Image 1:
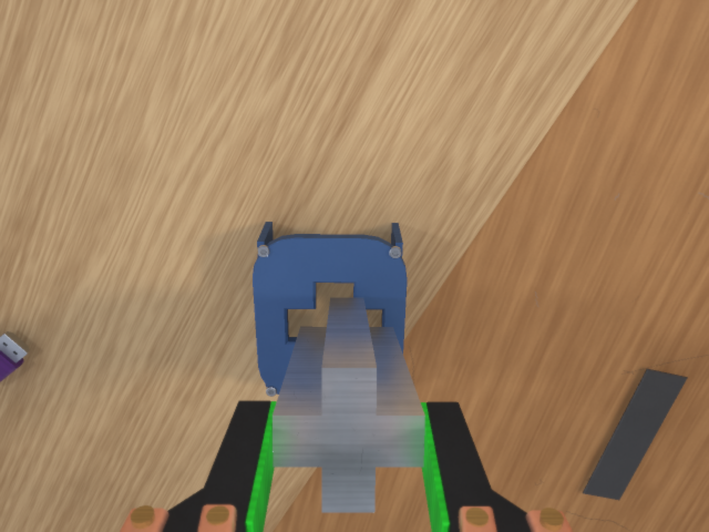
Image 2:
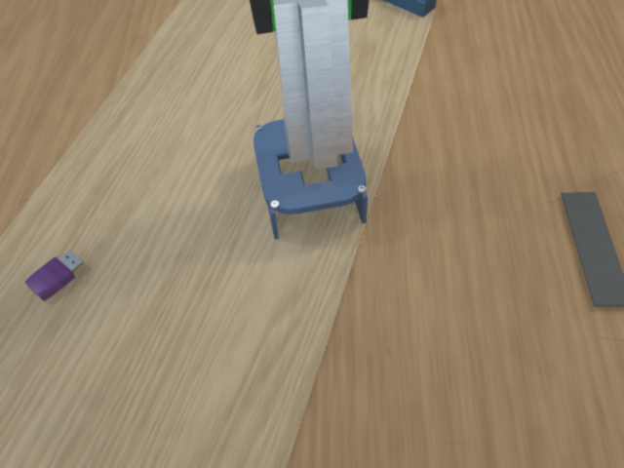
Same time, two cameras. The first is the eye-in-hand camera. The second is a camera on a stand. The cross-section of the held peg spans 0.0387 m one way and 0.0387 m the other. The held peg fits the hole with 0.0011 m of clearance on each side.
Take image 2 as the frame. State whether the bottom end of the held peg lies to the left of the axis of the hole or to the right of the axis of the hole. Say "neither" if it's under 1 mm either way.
Right
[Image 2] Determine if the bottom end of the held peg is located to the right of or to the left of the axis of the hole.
Right
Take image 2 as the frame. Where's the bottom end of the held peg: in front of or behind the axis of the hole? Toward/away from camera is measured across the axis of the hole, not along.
In front
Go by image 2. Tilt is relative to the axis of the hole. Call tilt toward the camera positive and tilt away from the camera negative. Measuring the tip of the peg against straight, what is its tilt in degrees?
+15°
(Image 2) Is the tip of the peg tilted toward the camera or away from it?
toward
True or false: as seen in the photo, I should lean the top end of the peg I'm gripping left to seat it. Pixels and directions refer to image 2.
False
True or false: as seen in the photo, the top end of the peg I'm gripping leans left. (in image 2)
True
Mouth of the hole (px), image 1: [334, 327]
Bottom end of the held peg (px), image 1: [346, 342]
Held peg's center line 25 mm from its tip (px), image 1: [347, 360]
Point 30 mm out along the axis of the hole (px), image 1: [332, 365]
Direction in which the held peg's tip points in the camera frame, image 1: [-0.02, -0.13, 0.99]
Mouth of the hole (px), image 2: [311, 158]
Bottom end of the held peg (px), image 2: [320, 152]
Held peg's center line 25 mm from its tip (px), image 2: [317, 115]
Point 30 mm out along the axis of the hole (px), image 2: [309, 122]
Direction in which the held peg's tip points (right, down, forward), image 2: [0.08, 0.78, 0.61]
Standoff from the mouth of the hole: 7.6 mm
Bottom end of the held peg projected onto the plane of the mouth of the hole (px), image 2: [320, 160]
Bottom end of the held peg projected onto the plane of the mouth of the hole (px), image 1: [346, 333]
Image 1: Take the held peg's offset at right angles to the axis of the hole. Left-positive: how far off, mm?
-5.4 mm
